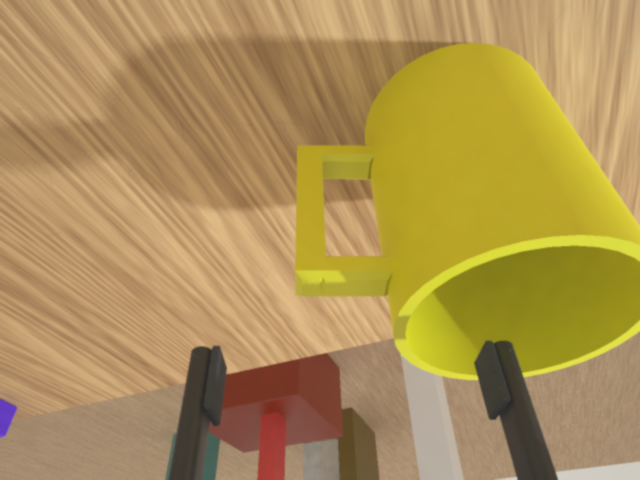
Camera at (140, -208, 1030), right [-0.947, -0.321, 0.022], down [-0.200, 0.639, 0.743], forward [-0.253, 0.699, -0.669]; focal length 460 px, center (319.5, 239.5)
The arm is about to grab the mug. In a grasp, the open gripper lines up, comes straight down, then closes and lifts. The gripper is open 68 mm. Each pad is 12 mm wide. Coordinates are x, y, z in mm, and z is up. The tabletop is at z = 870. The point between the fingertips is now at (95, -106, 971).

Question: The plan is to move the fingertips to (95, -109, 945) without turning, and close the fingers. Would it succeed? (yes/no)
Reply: yes

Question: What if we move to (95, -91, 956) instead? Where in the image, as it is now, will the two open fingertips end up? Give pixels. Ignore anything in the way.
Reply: (221, 336) and (439, 331)

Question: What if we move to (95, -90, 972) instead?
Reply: (214, 385) and (449, 380)

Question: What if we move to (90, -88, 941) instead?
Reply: (239, 302) and (439, 299)

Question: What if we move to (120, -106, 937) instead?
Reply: (155, 242) and (380, 239)

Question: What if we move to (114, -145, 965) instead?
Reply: (166, 229) and (497, 224)

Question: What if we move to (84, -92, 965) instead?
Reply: (252, 366) and (477, 361)

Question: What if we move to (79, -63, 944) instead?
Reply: (254, 351) and (433, 348)
